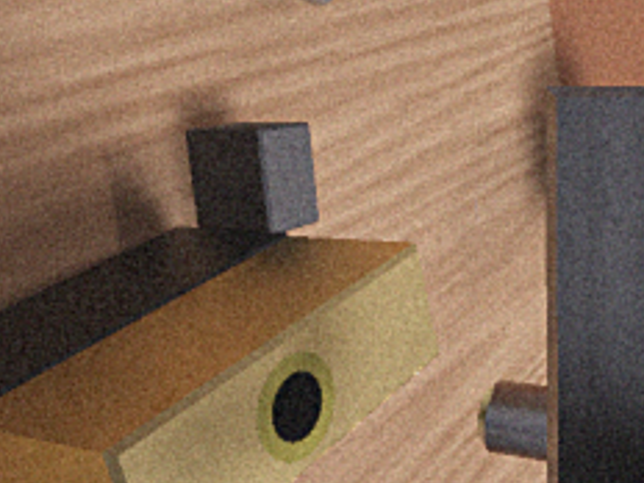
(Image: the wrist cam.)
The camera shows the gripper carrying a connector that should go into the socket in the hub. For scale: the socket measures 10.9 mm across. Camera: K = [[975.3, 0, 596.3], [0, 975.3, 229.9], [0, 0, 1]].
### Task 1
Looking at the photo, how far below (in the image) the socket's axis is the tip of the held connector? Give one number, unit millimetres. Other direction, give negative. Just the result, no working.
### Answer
-3.0

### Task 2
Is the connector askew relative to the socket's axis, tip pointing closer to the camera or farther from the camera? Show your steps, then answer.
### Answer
If it were straight, the connector would be seen about 59° from end-on
It's seen about 74° from end-on
Its back end leans 74 - 59 = 15° farther from the camera, so its tip points closer to the camera
Final answer: closer

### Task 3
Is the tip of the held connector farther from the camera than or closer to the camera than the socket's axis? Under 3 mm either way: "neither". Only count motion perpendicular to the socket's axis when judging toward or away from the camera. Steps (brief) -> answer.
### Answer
Tip at (485,413), socket at (297,406)
Gap along the axis ≈ 27.8 mm
Pushed straight in, it lands at (335,392)
Its miss has a component of 34.2 px farther from the camera
Scale that way ≈ 4.34 px/mm
Offset = 34.2 / 4.34 = 7.9 mm
Final answer: farther
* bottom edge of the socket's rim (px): (290,443)
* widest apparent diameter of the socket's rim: 74 px
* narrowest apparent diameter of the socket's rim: 49 px
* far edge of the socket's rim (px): (321,409)
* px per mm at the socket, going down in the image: 6.8
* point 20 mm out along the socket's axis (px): (406,423)
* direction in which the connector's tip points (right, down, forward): [-0.97, -0.12, 0.20]
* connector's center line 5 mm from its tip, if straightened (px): (515,417)
